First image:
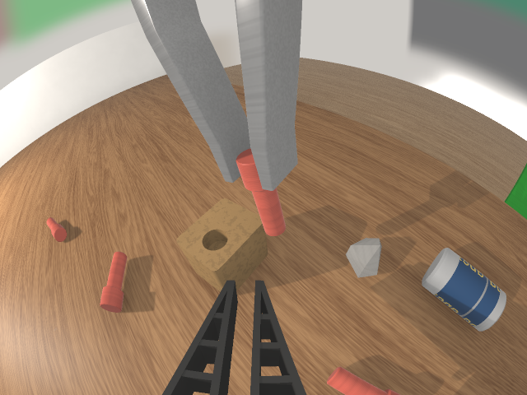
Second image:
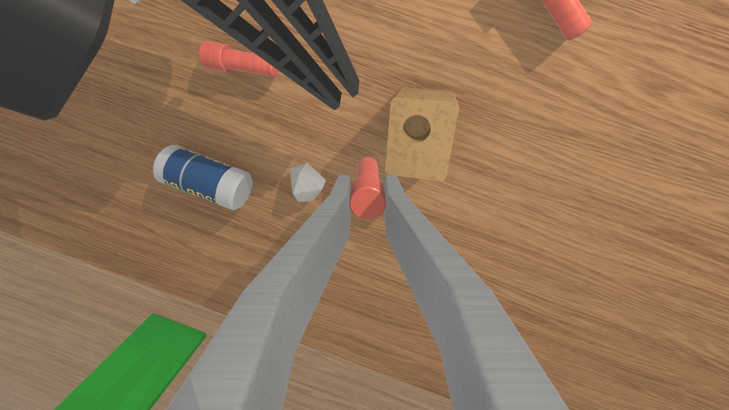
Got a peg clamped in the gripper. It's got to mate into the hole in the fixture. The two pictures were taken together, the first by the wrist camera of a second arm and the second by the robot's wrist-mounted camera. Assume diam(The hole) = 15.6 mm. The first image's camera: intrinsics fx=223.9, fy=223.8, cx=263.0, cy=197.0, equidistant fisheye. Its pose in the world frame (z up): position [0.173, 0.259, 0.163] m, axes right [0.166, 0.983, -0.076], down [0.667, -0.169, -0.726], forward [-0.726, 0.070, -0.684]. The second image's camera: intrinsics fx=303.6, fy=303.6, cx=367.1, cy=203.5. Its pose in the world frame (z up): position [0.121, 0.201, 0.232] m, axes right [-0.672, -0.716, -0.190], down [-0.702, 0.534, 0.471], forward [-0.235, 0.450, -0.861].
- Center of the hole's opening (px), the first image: (214, 239)
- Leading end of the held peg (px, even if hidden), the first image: (275, 229)
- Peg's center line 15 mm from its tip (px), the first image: (270, 210)
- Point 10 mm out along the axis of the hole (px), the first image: (210, 229)
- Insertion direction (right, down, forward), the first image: [0.08, 0.73, 0.68]
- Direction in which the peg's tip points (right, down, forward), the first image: [0.23, 0.78, 0.59]
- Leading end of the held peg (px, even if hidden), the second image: (367, 165)
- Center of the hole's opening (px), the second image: (416, 129)
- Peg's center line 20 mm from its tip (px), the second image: (367, 179)
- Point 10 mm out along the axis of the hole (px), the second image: (415, 133)
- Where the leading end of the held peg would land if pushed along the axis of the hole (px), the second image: (368, 164)
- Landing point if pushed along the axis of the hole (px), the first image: (275, 231)
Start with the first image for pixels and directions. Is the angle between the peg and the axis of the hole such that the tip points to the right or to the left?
Right
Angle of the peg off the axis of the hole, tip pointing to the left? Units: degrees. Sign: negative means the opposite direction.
-7
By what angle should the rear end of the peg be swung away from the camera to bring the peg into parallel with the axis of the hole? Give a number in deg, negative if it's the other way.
-8
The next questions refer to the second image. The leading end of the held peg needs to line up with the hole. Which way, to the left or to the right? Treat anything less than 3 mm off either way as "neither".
Right
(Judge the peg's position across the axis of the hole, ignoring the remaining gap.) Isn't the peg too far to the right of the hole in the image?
No
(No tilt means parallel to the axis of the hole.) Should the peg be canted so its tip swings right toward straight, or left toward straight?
Right
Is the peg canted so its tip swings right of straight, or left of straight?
Left
